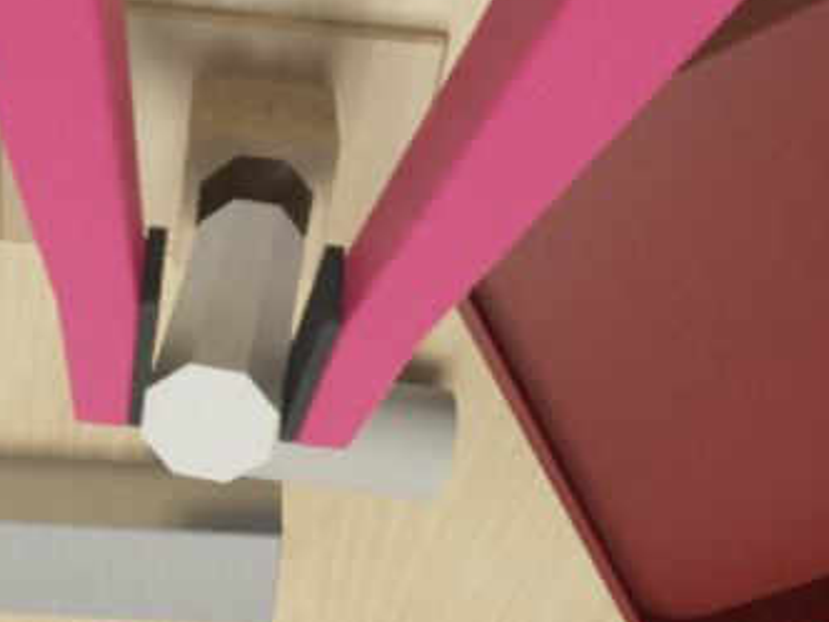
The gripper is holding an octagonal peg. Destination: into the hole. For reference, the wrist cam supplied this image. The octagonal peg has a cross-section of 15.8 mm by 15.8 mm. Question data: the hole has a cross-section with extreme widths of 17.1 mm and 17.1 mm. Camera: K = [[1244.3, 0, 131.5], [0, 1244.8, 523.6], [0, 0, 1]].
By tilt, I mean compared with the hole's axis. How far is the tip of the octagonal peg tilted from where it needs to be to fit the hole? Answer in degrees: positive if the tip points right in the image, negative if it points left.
+6°

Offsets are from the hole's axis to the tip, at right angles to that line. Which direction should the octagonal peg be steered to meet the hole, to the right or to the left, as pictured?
It should be steered to the right.

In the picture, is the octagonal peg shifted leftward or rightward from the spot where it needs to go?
It's shifted leftward.

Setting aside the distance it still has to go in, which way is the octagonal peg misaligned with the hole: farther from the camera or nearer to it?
Farther

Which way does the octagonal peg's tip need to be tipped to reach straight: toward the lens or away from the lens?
Toward the lens, by 3°.

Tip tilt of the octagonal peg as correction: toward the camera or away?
As correction, the tip should be tilted 3° toward the camera.
